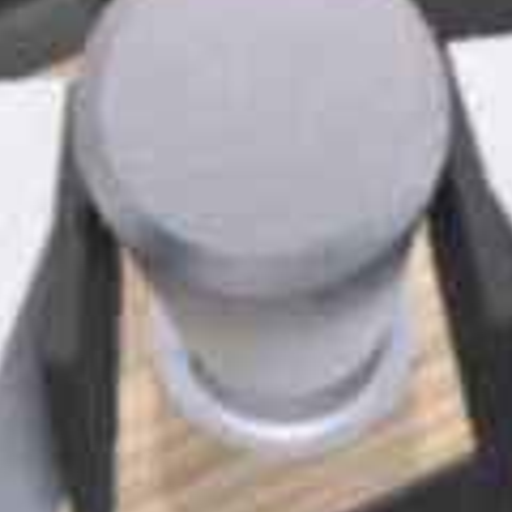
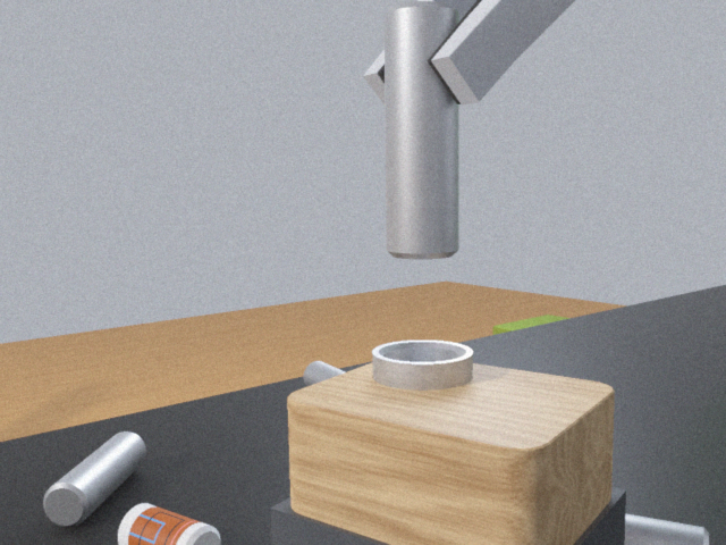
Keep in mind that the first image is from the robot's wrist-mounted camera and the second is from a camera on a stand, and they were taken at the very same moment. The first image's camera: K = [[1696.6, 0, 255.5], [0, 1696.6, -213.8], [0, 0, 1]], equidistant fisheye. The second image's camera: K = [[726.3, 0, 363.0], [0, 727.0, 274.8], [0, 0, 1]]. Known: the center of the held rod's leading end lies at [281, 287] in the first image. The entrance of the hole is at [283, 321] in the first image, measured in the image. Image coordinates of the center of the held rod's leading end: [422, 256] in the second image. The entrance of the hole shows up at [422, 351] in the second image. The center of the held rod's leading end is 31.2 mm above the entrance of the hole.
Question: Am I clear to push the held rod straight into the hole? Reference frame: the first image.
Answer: Yes. It's lined up and straight, so guide it straight in.
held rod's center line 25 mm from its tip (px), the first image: [276, 246]
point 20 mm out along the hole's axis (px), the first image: [281, 298]
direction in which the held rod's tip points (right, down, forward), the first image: [0.03, 0.43, 0.90]
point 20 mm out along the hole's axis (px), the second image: [421, 290]
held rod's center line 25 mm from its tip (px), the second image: [422, 177]
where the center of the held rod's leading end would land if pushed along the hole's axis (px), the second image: [423, 351]
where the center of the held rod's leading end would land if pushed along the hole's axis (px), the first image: [285, 325]
